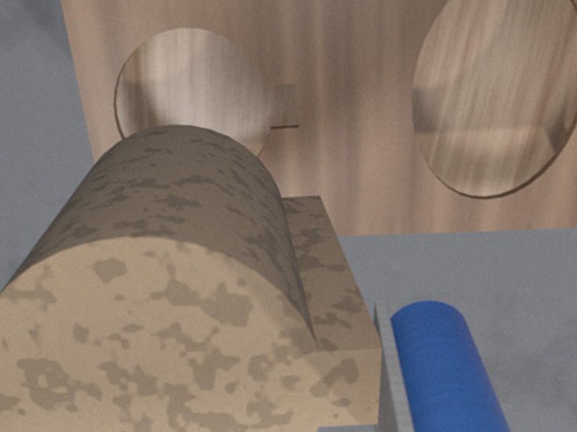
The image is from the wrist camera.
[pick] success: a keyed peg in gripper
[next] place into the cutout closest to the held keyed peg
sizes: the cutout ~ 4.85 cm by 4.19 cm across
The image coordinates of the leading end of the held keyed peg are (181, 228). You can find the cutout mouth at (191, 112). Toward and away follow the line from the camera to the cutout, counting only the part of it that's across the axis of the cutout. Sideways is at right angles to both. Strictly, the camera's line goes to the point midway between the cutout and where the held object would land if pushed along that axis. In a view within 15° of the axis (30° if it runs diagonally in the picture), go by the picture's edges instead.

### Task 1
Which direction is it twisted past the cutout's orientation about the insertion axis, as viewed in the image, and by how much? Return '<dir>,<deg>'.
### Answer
clockwise,2.2

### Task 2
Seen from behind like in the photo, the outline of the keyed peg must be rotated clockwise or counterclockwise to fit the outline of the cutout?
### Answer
counterclockwise

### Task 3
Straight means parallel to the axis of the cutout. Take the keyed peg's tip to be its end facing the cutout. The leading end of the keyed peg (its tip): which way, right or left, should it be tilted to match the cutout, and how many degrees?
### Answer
Right, 4.7°

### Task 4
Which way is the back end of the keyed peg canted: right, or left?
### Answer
It's canted right.

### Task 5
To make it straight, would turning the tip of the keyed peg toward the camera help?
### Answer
Yes

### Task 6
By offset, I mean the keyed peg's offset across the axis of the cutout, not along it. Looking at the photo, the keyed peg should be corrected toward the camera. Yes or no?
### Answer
Yes

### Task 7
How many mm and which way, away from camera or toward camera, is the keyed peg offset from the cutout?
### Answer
6 mm away from the camera.

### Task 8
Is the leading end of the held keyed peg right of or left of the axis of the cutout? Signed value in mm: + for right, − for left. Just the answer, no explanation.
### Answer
11

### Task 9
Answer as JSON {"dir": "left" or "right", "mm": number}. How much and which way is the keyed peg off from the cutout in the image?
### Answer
{"dir": "right", "mm": 11}
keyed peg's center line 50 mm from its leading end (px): (152, 381)
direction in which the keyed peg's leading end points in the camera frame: [-0.01, -0.41, 0.91]
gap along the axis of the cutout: 48 mm
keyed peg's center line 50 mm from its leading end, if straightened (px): (104, 395)
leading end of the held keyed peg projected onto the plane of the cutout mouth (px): (216, 154)
